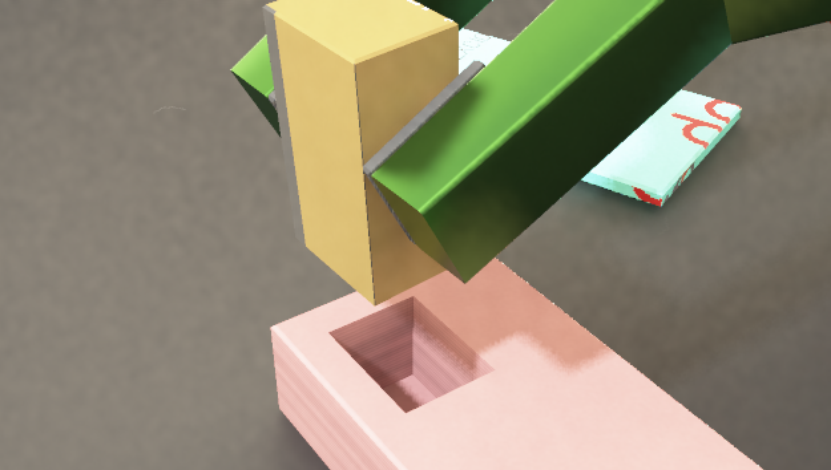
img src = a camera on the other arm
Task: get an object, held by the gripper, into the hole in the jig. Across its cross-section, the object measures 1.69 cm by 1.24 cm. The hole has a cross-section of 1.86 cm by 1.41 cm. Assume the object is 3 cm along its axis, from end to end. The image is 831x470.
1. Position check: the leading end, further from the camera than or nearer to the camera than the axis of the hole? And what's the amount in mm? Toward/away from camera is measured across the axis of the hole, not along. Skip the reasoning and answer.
2 mm nearer
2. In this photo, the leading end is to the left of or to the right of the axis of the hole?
Left
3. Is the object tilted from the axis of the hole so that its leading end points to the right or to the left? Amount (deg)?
3° right
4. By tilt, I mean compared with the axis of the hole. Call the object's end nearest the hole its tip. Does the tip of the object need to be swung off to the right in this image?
No.
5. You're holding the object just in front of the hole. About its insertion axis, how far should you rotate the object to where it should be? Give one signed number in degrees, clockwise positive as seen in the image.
+2°
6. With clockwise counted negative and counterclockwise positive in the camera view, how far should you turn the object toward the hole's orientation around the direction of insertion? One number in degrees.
-2°
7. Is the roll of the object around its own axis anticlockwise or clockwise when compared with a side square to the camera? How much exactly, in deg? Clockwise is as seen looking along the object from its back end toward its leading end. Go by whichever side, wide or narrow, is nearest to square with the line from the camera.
32° anticlockwise
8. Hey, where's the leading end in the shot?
(376, 251)
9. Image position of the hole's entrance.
(409, 350)
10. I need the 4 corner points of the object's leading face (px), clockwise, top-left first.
(295, 239), (378, 201), (461, 264), (374, 308)
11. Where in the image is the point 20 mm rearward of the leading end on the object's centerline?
(364, 103)
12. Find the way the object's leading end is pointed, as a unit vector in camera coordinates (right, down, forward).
[0.06, 0.75, 0.66]
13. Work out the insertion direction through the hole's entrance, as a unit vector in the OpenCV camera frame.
[0.01, 0.77, 0.64]
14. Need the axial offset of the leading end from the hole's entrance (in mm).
18
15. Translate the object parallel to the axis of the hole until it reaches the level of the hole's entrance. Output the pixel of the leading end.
(378, 360)
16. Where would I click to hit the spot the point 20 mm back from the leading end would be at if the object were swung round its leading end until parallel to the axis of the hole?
(373, 101)
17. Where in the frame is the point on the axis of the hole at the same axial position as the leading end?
(410, 242)
